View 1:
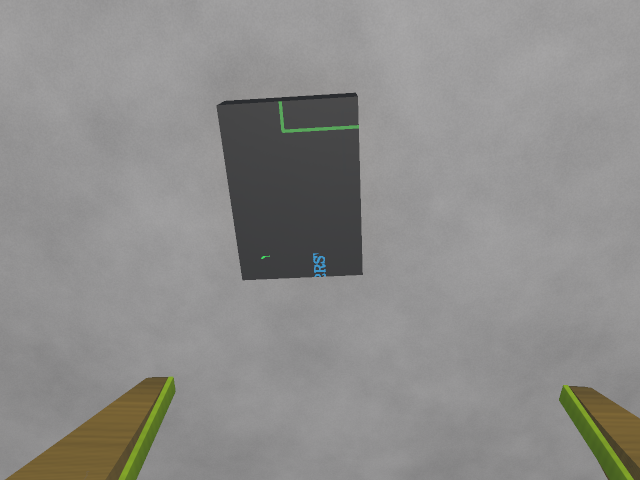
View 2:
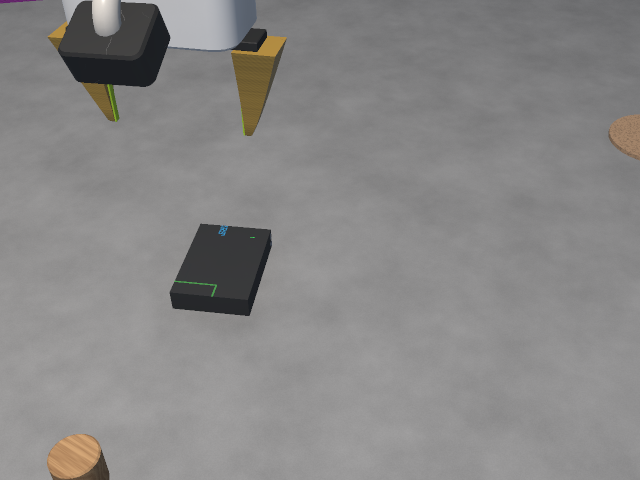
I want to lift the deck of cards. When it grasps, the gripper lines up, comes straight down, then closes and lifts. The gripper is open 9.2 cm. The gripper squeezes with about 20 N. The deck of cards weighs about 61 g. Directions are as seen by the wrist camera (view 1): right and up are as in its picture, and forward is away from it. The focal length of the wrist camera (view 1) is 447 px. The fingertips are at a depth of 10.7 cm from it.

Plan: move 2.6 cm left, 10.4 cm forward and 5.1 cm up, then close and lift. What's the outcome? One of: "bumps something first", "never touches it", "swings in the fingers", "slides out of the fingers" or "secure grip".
secure grip

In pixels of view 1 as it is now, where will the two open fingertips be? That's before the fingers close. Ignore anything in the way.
[191, 205] and [385, 208]

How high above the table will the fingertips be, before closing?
0.5 cm
